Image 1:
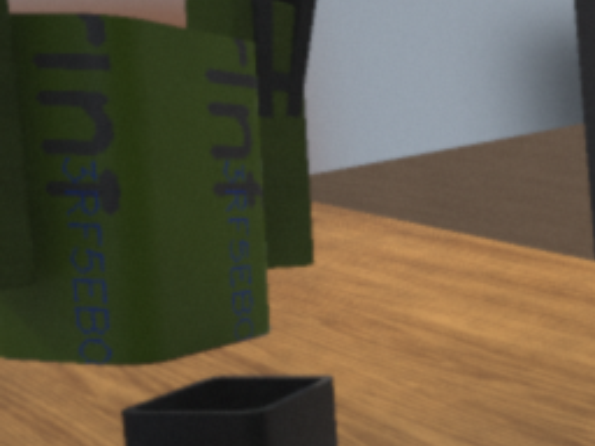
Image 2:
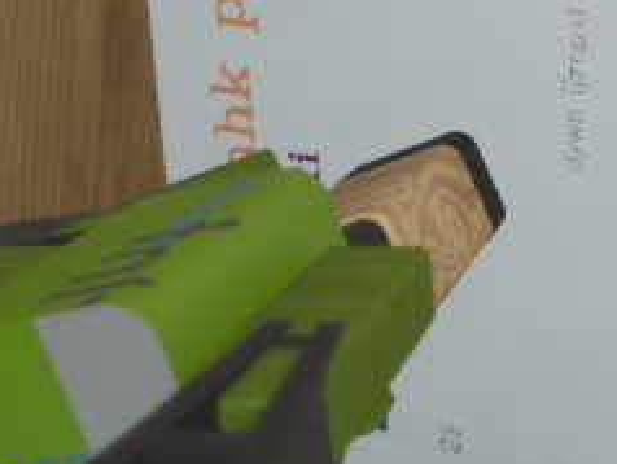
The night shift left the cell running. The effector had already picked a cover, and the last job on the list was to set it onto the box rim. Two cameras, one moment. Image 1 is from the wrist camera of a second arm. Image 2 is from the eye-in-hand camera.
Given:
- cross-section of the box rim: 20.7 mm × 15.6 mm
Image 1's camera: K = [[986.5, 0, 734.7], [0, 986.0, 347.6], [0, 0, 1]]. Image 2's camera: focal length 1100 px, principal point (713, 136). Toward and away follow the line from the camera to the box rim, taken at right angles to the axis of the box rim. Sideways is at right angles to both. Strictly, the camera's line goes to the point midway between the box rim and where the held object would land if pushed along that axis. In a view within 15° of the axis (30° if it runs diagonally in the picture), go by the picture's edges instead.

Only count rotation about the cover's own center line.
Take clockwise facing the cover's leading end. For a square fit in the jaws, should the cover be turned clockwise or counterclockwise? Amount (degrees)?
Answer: 12.2° counterclockwise
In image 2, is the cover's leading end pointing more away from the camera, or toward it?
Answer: Away
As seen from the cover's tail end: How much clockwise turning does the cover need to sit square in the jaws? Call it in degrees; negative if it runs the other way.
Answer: +12.2
